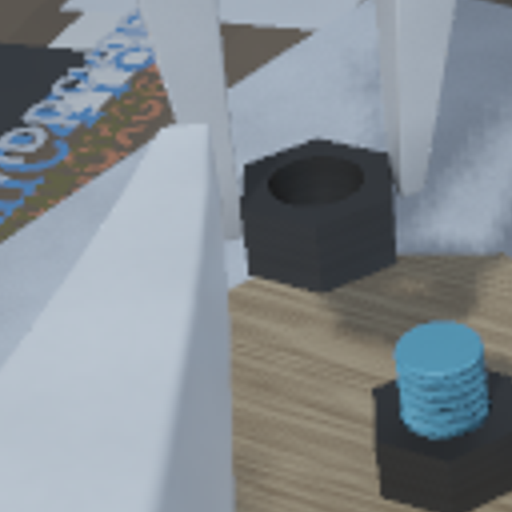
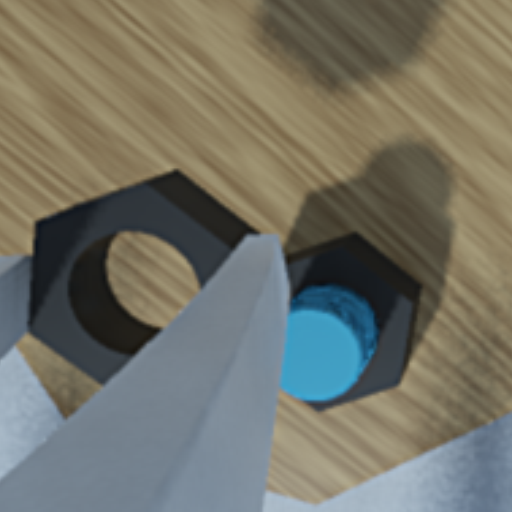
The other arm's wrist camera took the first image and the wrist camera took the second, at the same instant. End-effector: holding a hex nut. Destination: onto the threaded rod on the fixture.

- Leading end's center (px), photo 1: (323, 247)
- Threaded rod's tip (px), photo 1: (438, 346)
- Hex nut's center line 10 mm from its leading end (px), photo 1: (318, 198)
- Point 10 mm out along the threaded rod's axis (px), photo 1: (434, 299)
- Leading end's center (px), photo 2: (168, 271)
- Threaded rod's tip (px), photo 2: (312, 355)
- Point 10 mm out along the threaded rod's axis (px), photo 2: (297, 375)
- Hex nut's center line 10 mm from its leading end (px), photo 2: (144, 288)
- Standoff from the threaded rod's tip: 14 mm
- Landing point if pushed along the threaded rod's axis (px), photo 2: (198, 251)
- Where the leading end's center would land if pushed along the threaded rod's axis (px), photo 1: (331, 311)

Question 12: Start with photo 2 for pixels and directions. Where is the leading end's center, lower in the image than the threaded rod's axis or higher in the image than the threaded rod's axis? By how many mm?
Higher, 17 mm

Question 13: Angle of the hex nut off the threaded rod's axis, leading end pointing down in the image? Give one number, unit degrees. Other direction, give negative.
0

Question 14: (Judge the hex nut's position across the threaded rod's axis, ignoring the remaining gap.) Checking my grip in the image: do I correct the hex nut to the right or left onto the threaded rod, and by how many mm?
Right, 16 mm

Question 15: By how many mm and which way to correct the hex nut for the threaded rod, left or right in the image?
16 mm right

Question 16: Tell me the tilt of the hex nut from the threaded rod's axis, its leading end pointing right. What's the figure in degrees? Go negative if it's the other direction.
-1
